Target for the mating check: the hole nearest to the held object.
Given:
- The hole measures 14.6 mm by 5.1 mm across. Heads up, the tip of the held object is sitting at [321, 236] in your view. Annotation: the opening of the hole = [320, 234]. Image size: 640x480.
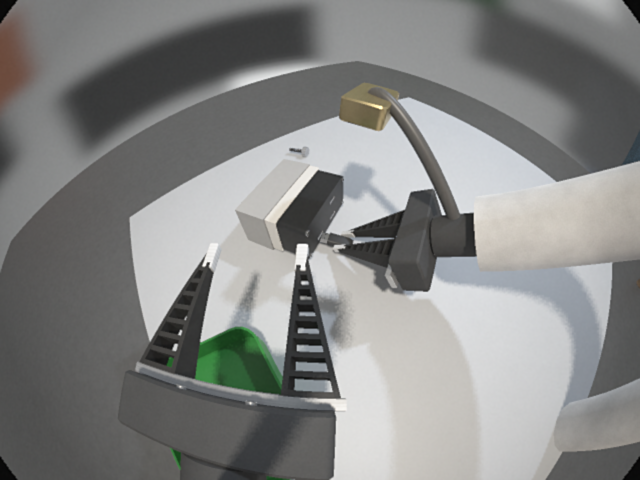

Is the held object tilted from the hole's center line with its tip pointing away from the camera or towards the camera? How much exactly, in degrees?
12° towards

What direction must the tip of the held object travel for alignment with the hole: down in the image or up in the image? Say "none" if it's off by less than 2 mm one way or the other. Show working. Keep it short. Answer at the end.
Tip at [321, 236], hole at [320, 234]
Gap along the axis ≈ 1.5 mm
Pushed straight in, it lands at [320, 235]
Its miss has a component of 0.9 px down in the image
Scale that way ≈ 0.79 px/mm
Offset = 0.9 / 0.79 = 1.1 mm
So: none
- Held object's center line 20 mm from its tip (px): [336, 240]
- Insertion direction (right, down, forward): [-0.90, -0.31, 0.31]
